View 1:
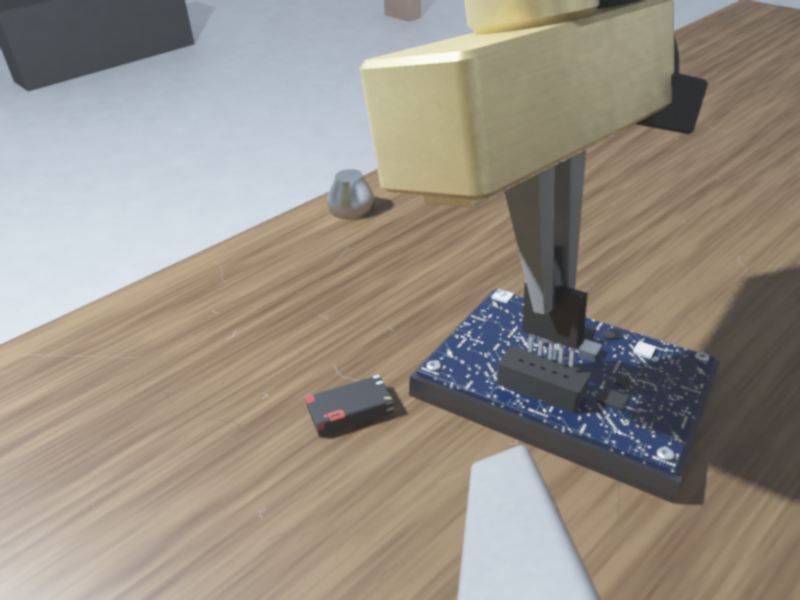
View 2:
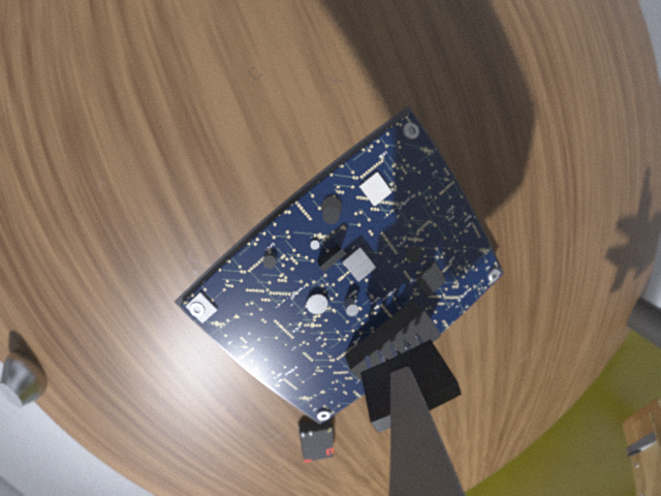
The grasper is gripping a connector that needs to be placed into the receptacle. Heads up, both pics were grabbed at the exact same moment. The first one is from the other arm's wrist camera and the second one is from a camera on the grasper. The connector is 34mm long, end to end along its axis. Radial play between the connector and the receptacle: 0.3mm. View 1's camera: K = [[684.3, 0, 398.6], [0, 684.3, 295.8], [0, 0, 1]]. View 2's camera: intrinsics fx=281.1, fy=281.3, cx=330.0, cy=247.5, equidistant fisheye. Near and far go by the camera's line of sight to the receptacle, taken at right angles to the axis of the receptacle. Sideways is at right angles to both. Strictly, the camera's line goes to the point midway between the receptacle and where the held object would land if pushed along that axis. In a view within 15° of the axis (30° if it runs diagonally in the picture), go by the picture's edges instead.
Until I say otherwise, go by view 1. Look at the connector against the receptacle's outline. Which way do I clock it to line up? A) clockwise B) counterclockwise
B

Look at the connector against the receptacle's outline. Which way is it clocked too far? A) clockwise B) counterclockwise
A

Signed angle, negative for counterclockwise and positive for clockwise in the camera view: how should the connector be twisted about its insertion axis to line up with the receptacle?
-12°

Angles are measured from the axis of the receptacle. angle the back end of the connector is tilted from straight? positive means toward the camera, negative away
-6°

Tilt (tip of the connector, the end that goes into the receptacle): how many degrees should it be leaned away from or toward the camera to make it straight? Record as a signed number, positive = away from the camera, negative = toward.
6°

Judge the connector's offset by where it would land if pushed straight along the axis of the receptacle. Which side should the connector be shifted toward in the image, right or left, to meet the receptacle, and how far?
Left, 1.9 mm

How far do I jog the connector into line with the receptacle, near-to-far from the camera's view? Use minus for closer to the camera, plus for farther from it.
-5.8 mm

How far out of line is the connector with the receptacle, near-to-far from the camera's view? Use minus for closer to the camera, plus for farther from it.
+5.8 mm

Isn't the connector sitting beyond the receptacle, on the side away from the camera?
Yes

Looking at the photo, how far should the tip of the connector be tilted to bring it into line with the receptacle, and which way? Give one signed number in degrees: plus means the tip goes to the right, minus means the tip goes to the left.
-5°
